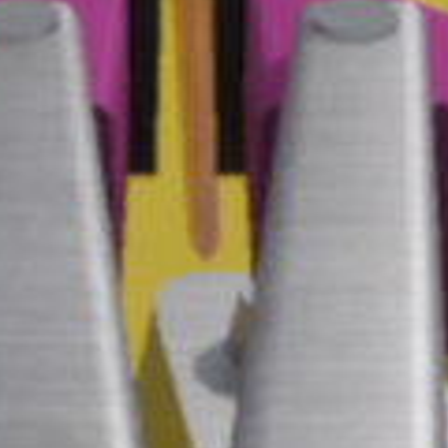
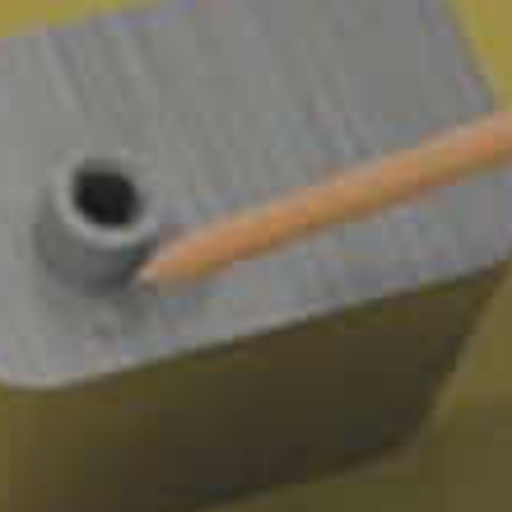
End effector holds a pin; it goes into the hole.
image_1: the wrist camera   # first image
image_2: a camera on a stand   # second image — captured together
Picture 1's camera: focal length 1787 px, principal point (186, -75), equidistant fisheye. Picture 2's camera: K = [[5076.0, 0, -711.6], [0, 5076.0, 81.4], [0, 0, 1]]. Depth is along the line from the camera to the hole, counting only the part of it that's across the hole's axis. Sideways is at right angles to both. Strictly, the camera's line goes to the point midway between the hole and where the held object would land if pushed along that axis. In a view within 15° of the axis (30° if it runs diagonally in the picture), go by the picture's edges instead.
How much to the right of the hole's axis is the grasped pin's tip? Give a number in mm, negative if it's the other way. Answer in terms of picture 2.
4.5
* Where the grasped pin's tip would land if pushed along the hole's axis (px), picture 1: (201, 280)
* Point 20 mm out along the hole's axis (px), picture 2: (159, 66)
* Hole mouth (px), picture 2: (109, 193)
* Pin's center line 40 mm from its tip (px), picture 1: (193, 39)
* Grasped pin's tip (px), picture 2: (140, 278)
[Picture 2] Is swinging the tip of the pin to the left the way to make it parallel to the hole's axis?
No
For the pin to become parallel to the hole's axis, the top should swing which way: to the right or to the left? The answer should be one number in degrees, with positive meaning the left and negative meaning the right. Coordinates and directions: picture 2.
30.9
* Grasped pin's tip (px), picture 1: (206, 261)
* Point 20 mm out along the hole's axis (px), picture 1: (327, 129)
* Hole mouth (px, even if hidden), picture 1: (283, 293)
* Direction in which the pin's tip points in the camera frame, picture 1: [0.04, 0.62, 0.78]
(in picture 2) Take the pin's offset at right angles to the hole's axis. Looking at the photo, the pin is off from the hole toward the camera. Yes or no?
Yes
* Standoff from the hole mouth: 2.4 mm
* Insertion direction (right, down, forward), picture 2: [-0.04, 0.49, 0.87]
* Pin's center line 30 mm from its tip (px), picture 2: (419, 171)
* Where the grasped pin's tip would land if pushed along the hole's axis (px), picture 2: (134, 292)
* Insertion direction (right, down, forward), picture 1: [-0.19, 0.90, 0.38]
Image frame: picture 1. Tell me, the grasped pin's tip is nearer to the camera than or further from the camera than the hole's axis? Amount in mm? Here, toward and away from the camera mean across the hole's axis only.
Nearer, 1.5 mm
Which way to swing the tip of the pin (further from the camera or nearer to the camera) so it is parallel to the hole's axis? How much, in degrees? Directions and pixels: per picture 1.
Nearer, 30.5°
